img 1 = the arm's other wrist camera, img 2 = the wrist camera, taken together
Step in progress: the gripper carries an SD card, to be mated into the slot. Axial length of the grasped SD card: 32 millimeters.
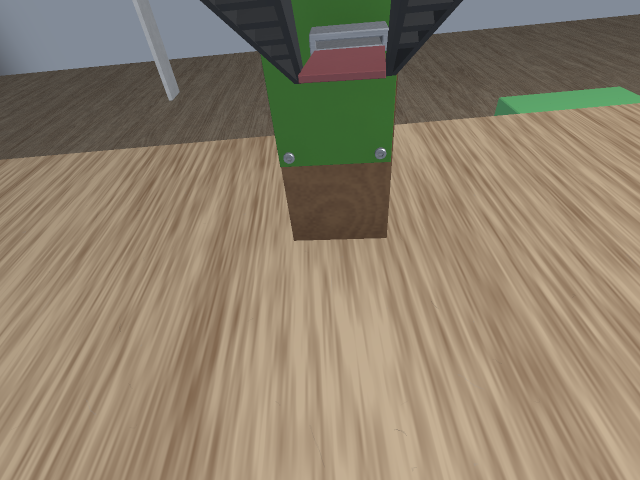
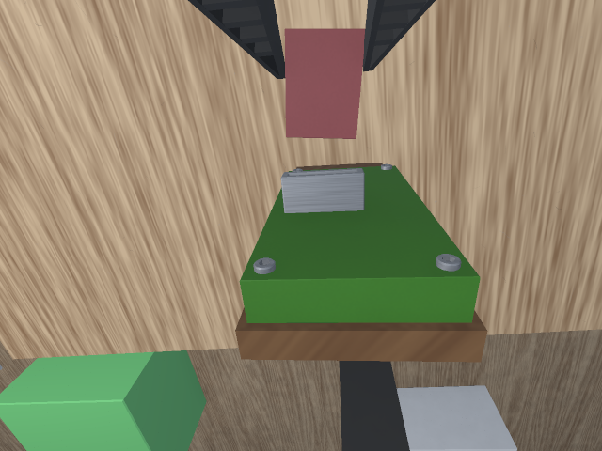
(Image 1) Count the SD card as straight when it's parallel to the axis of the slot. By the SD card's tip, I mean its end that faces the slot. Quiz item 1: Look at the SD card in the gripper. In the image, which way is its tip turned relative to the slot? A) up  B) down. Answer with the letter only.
B

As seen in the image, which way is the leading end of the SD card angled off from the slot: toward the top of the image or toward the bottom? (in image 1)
bottom

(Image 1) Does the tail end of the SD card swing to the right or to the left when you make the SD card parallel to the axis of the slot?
right

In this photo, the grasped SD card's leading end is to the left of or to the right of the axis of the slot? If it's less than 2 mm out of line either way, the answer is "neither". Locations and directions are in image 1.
neither

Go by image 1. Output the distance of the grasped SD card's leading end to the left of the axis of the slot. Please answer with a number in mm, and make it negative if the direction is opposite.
0
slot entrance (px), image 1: (348, 43)
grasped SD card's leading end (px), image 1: (349, 51)
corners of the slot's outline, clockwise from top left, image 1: (315, 41), (382, 36), (382, 44), (316, 49)
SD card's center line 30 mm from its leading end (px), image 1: (341, 75)
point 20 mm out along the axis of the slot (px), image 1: (350, 57)
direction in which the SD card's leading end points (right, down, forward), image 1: [0.13, -0.64, 0.76]
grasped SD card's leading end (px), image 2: (320, 137)
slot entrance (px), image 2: (322, 172)
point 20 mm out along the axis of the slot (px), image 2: (319, 114)
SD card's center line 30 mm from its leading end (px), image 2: (324, 36)
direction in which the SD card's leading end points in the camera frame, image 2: [-0.01, 0.89, 0.45]
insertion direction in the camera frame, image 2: [0.07, 0.91, 0.41]
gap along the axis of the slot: 12 mm
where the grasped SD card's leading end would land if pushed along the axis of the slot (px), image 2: (322, 172)
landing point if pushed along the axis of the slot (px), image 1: (348, 43)
